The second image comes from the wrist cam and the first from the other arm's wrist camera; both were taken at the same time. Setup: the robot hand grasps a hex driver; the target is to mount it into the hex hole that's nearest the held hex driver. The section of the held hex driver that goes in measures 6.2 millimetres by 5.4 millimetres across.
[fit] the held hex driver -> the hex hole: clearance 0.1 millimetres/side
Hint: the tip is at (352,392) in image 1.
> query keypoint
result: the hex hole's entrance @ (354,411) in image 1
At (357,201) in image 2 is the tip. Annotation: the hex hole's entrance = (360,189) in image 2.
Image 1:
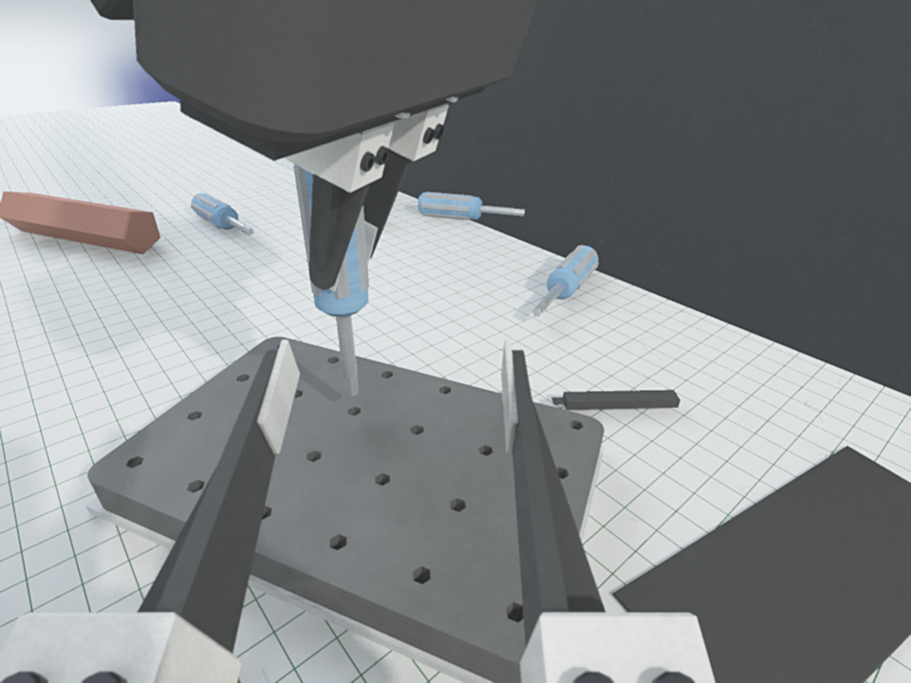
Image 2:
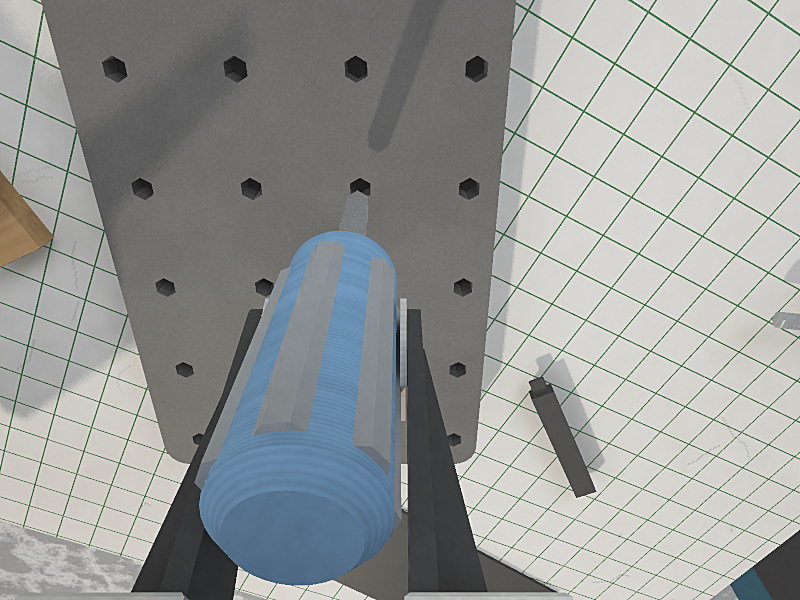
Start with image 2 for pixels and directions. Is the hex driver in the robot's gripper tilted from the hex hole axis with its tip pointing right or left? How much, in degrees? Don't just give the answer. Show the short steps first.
Tip at (357,201)
50 mm back along its center line: (340,294)
If it were straight, that would be at (340,294)
The difference has a component of 0.0 px left
At about 5.5 px/mm, that's 0.0 / 5.5 = 0.0 mm
Its rear end leans asin(0.0 / 50) = 0° that way
Final answer: 0 degrees
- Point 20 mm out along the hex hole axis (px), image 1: (350,374)
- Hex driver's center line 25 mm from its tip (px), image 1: (346,344)
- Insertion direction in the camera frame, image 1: [-0.02, 0.84, 0.53]
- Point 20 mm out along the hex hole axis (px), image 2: (355,215)
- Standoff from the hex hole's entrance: 10.2 mm
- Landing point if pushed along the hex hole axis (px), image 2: (360,189)
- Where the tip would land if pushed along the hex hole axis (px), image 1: (354,411)
